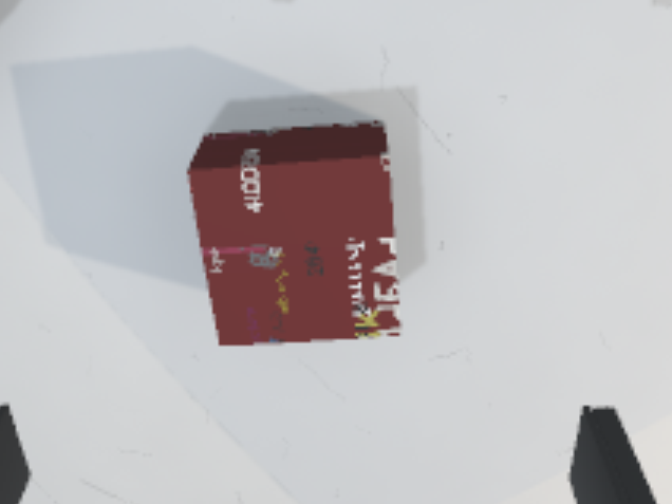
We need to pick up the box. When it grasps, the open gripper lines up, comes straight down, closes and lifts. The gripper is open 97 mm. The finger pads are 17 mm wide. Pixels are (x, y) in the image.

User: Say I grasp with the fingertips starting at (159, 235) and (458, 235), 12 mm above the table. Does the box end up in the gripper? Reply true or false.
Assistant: true
